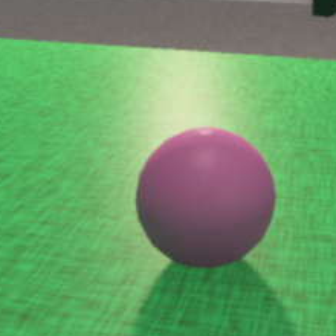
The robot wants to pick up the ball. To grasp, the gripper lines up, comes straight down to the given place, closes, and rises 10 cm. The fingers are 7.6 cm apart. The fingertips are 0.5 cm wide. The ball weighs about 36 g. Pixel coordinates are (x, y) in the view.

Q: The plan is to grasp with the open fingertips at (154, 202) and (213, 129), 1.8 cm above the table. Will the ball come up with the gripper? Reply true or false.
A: false
